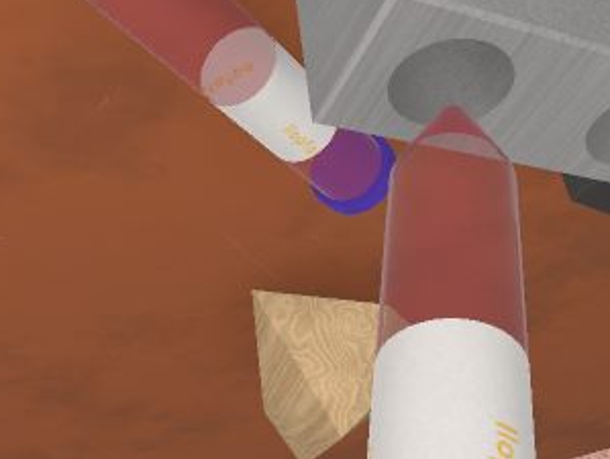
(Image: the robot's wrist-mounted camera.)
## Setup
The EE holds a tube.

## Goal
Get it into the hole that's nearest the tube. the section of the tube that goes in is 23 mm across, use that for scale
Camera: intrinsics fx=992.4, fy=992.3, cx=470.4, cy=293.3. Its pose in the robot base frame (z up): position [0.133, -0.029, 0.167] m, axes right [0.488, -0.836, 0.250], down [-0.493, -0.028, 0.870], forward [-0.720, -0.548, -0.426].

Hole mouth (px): (451, 84)
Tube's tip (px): (453, 117)
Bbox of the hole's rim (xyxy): [387, 38, 514, 126]
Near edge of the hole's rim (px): (442, 41)
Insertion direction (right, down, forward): [-0.18, -0.86, 0.47]
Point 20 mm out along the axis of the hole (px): (470, 170)
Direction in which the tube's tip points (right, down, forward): [-0.01, -0.71, 0.70]
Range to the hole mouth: 19.0 cm
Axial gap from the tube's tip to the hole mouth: 1 mm
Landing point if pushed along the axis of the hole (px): (452, 113)
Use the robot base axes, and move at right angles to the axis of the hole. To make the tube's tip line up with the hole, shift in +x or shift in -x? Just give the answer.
+x
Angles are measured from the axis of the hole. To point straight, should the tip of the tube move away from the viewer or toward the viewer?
toward
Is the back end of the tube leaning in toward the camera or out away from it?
toward
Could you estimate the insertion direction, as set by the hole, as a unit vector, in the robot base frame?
[0.00, -0.08, -1.00]
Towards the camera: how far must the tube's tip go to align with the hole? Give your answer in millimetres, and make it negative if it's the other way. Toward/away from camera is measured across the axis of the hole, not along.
8
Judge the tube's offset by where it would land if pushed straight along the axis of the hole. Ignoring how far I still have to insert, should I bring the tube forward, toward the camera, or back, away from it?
I should bring it forward.
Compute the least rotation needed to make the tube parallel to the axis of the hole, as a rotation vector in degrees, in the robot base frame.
[16, -9, 1]
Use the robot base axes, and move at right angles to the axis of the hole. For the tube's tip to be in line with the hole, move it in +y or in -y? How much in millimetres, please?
+y, 4 mm
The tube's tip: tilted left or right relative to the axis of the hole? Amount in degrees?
Right, 7°
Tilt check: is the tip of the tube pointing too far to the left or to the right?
right
